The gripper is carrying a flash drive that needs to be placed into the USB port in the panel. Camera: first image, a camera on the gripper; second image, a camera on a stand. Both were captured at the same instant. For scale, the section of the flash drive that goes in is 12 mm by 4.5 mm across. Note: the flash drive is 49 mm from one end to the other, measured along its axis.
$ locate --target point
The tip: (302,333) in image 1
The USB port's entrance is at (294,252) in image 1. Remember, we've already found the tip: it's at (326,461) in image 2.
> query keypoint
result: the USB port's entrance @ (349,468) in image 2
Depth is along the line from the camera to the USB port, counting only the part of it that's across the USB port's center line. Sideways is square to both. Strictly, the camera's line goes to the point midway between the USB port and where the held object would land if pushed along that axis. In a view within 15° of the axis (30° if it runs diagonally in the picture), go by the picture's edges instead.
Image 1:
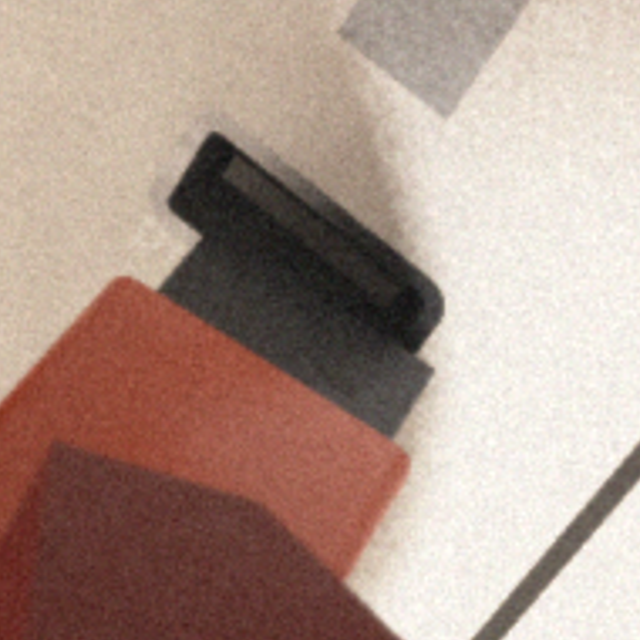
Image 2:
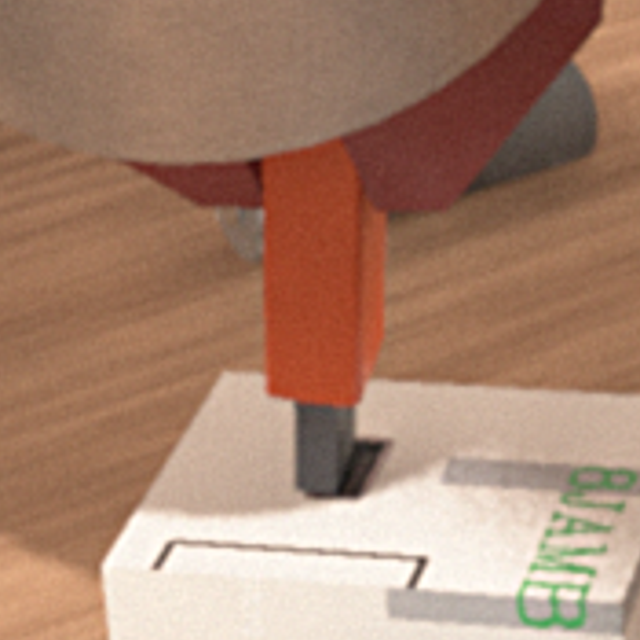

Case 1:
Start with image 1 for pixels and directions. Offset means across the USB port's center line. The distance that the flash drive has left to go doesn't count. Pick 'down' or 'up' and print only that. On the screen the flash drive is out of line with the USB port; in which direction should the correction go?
up
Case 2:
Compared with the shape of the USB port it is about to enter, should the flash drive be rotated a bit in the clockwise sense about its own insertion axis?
Yes
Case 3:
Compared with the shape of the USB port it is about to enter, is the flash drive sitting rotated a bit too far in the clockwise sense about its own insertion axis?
No
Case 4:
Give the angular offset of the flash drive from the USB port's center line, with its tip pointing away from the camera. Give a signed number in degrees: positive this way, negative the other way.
7
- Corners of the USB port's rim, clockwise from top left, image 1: (212,125), (429,300), (374,375), (163,205)
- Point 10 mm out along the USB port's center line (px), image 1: (193,342)
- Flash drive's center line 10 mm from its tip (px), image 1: (233,427)
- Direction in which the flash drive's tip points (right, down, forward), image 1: [0.35, -0.50, 0.79]
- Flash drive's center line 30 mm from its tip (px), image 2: (324,219)
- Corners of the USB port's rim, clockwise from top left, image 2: (342,439), (387,441), (357,497), (311,494)
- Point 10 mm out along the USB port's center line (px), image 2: (343,383)
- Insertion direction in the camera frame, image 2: [0.07, 0.92, 0.39]
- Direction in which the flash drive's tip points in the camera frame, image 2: [0.00, 0.86, 0.50]
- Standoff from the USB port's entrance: 2.0 mm
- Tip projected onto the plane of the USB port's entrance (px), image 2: (327,478)
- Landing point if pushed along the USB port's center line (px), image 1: (321,315)
